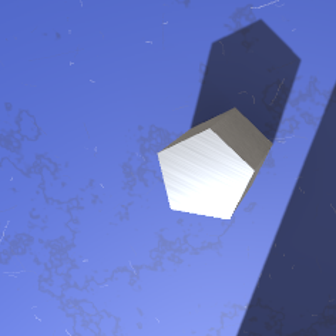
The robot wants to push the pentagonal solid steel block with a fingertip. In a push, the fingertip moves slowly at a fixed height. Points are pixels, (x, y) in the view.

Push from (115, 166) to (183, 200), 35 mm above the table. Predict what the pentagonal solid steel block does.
It slides, and turns counterclockwise by about 30° (seen from above).
